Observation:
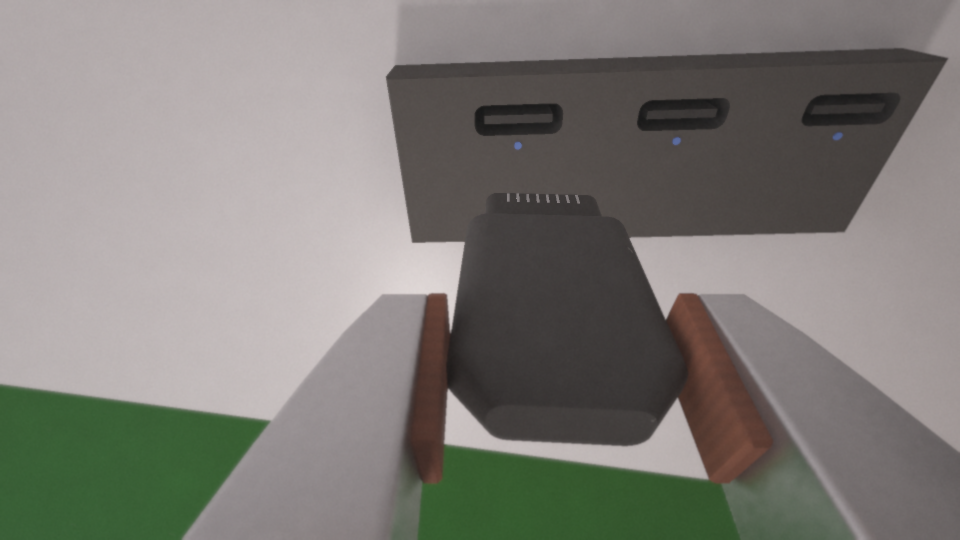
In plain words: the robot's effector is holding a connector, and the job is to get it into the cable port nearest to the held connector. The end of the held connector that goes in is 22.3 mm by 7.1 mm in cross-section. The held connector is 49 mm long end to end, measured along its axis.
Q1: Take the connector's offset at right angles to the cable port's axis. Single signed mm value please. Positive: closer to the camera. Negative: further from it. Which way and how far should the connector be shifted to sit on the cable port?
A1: 7.3
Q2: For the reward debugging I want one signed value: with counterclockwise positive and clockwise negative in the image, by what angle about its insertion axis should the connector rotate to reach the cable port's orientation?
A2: 2°
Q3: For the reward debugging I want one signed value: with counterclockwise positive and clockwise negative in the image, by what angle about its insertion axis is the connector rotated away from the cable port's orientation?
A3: -2°
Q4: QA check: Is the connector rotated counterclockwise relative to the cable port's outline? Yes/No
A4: No
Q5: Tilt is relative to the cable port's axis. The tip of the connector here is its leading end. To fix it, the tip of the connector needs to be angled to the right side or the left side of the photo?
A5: It needs to be angled to the left side.
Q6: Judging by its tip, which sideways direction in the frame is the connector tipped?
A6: Right
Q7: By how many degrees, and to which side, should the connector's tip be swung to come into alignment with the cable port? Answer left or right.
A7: 3 degrees, left
